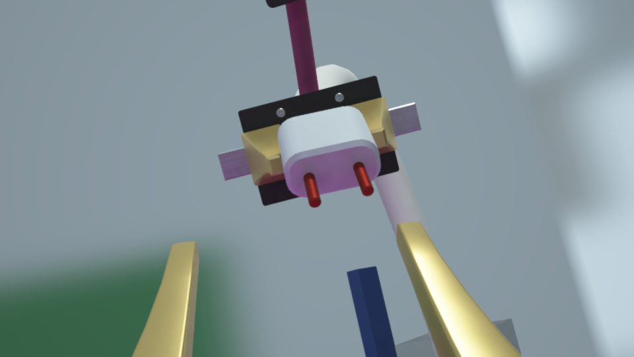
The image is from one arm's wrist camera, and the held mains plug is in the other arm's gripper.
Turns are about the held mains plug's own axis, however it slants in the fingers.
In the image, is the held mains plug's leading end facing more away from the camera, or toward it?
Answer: Toward
